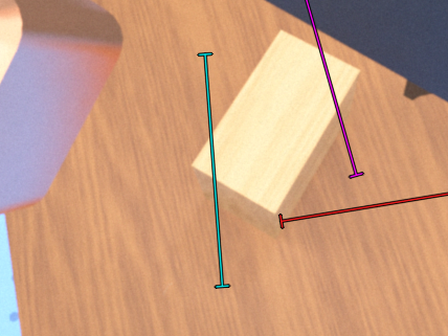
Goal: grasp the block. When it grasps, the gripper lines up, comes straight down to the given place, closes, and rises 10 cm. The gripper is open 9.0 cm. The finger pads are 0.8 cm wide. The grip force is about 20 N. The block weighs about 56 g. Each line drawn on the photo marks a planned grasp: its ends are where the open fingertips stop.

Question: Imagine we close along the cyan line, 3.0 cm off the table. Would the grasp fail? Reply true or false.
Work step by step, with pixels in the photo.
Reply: Open fingertips: [205, 54] and [222, 286]
Way in: clear.
The fingers overlap it by 1.5 cm from their tips.
They meet a corner or a slope.
That's too steep for friction to hold.
Answer: true
